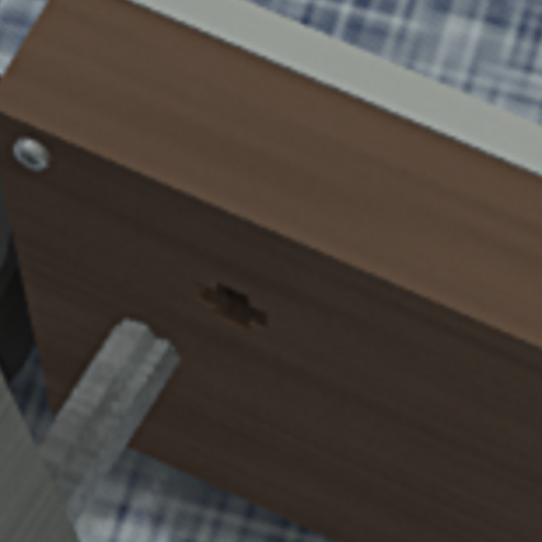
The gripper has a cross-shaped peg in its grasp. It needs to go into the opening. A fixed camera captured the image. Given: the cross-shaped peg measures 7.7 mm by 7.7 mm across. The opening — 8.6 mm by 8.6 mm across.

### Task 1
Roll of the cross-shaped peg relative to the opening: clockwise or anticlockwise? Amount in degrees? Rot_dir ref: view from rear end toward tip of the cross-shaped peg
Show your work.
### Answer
Across its tip, its midline runs from [127, 331] to [174, 346]
Matched to the opening, that would run from [125, 325] to [176, 351]
So it's rolled about 21° anticlockwise
Answer: Anticlockwise, 21°
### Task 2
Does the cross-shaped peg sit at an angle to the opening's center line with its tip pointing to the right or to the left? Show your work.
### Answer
Tip at [150, 338]
10 mm back along its center line: [105, 408]
If it were straight, that would be at [109, 411]
The difference has a component of 5.0 px to the left
At about 8.98 px/mm, that's 5.0 / 8.98 = 0.6 mm
Its rear end leans asin(0.6 / 10) = 3° that way, so its tip points to the right
Answer: Right
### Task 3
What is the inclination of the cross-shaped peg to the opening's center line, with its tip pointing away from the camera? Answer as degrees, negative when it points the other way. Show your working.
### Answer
Tip at [150, 338]
10 mm back along its center line: [105, 408]
If it were straight, that would be at [109, 411]
The difference has a component of 0.5 px further from the camera
At about 3.05 px/mm, that's 0.5 / 3.05 = 0.2 mm
Its rear end leans asin(0.2 / 10) = 1° that way, so its tip points nearer to the camera
Answer: -1
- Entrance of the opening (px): [231, 306]
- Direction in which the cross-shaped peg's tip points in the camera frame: [0.49, -0.82, 0.30]
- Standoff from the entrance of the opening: 8.0 mm
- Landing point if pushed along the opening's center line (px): [182, 282]
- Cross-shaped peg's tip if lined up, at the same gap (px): [199, 363]
